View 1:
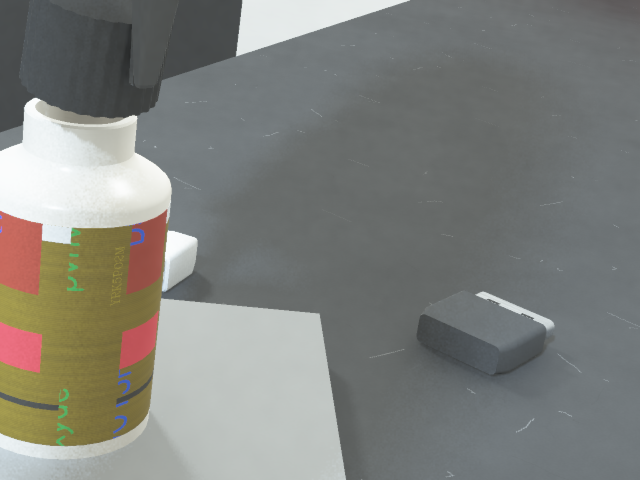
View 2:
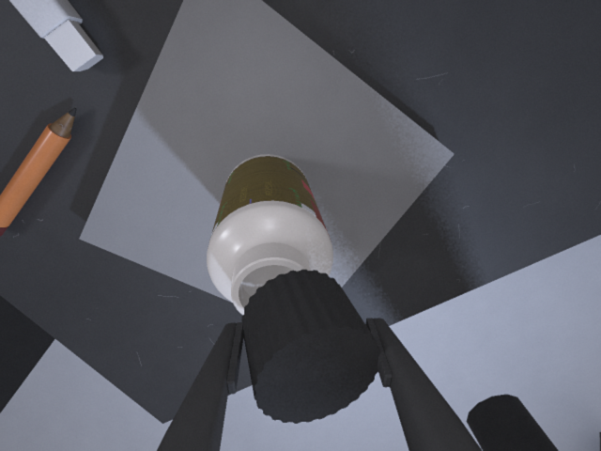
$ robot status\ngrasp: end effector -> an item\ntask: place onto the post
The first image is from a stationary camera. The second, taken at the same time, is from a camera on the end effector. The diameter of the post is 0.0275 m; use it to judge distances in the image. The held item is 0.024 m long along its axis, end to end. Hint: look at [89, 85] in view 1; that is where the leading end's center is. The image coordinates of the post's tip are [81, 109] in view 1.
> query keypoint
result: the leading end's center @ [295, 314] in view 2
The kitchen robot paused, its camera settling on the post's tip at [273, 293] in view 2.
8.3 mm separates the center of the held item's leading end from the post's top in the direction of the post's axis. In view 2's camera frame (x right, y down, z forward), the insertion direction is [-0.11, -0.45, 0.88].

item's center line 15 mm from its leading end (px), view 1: [99, 28]
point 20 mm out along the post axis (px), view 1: [87, 30]
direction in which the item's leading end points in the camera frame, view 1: [-0.24, 0.84, 0.48]
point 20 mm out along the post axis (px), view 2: [275, 340]
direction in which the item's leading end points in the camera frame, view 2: [-0.28, -0.43, 0.86]
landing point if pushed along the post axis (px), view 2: [292, 296]
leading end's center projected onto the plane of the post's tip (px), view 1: [87, 118]
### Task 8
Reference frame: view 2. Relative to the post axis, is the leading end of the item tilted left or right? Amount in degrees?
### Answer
10 degrees left
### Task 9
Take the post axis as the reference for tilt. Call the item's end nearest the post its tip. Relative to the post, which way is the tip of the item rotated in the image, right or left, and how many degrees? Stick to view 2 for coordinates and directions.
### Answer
Left, 10 degrees
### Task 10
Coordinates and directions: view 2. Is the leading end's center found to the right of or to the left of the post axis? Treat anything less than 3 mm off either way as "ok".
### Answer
right
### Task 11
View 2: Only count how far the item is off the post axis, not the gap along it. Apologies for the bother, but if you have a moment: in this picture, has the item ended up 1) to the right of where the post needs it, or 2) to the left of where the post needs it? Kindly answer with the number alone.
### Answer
1
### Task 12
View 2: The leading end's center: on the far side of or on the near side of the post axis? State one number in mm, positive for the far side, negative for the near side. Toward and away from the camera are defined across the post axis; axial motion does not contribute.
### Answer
2.3
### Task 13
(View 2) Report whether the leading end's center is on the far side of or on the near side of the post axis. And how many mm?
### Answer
2.3 mm to the far side
